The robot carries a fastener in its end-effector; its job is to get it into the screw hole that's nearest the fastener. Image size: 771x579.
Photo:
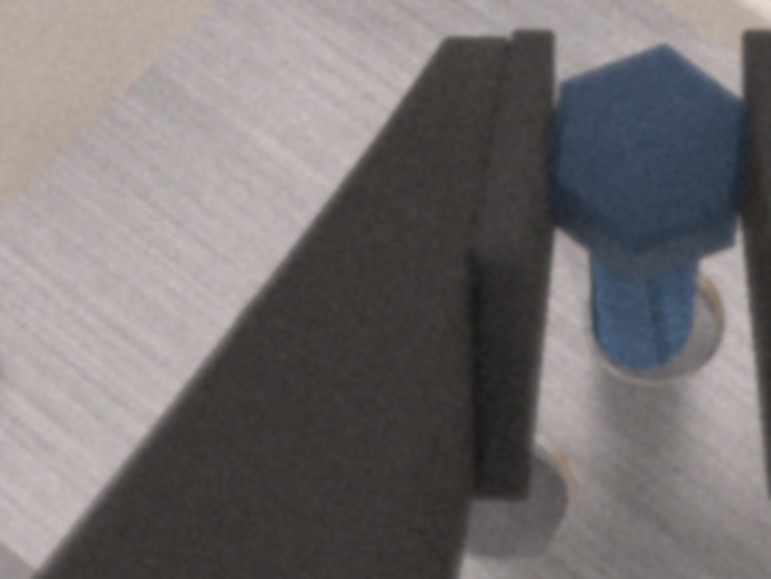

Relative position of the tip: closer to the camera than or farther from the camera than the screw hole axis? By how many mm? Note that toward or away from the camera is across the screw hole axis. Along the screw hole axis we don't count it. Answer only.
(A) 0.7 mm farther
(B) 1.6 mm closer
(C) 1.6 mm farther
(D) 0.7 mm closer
B
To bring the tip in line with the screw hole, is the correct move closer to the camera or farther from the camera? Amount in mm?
farther, 1.6 mm
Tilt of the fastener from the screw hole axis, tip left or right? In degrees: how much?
left, 1°
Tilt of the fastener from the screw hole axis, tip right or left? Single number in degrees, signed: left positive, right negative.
1
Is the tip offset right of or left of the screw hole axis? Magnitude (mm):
left, 0.7 mm
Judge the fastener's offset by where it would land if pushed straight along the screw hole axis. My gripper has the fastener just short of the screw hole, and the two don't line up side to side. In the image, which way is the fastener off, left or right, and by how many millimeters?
Left, 0.7 mm
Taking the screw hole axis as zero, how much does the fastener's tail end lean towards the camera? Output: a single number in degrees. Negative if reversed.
10
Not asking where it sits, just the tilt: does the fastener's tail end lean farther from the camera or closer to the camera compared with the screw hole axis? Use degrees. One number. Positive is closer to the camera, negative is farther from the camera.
10
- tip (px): (641, 322)
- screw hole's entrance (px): (653, 319)
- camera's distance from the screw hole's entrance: 16.4 cm
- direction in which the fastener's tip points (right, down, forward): [-0.01, 0.35, 0.94]
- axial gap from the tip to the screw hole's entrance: 3.0 mm
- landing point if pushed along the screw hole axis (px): (641, 343)
